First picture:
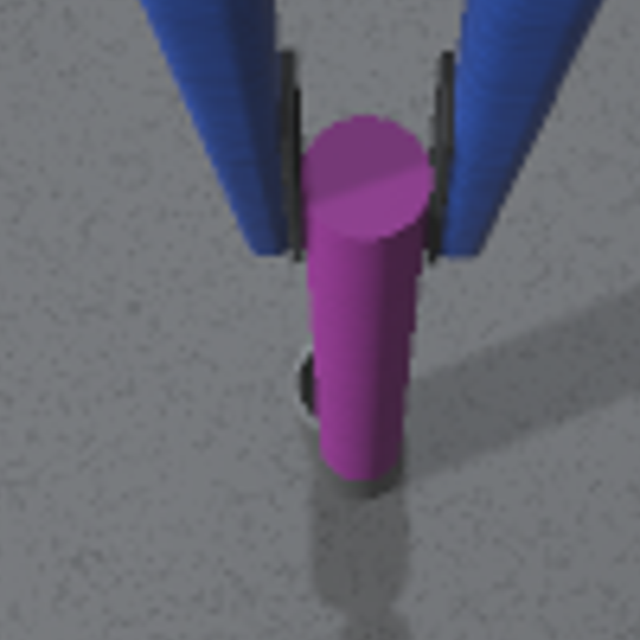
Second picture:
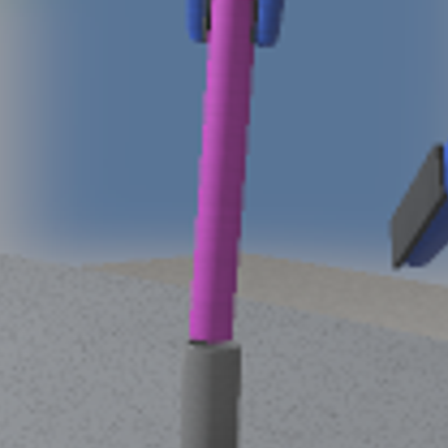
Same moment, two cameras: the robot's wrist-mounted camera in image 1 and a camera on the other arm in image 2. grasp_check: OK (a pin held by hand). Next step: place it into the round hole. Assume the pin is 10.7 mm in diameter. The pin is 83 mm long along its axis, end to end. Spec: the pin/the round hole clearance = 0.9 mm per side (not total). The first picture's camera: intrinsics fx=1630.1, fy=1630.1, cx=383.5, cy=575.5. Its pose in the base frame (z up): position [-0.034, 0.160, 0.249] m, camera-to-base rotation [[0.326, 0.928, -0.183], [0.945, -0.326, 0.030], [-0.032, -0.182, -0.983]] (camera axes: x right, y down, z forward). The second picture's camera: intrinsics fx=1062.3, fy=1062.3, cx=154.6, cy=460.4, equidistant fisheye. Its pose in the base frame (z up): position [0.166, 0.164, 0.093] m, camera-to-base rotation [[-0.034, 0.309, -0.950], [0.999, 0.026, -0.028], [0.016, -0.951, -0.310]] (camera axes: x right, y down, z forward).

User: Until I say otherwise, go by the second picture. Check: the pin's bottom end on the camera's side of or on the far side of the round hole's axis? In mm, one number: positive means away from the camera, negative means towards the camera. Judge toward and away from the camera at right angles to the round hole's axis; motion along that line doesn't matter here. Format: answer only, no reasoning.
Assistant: -10

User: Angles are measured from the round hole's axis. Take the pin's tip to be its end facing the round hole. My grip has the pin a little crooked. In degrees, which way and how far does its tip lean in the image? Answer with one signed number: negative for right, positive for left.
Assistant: 3°

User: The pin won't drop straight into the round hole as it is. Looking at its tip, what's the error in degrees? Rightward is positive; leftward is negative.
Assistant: -3°

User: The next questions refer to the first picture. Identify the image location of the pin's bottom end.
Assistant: x=360, y=441

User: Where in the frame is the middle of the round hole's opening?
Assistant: x=343, y=382

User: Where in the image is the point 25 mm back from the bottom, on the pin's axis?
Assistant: x=361, y=386

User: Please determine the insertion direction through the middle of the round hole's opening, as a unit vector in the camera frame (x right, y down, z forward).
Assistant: [0.03, 0.18, 0.98]

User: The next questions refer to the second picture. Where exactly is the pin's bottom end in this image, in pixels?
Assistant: x=210, y=336

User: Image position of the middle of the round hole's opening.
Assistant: x=212, y=342

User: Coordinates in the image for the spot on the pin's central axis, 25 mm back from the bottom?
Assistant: x=218, y=236

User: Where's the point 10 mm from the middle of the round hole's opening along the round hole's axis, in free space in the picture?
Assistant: x=213, y=304

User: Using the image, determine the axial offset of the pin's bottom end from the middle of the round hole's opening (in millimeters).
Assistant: 3

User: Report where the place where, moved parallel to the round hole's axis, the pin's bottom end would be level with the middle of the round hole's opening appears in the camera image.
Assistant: x=210, y=350

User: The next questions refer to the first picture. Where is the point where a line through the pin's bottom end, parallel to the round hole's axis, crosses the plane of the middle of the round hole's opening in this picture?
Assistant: x=361, y=448

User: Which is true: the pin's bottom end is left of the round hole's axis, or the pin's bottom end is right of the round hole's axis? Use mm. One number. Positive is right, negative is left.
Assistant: 1

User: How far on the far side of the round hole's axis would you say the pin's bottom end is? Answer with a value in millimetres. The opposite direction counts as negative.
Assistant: -10

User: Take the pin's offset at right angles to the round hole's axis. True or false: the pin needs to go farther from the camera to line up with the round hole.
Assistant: True
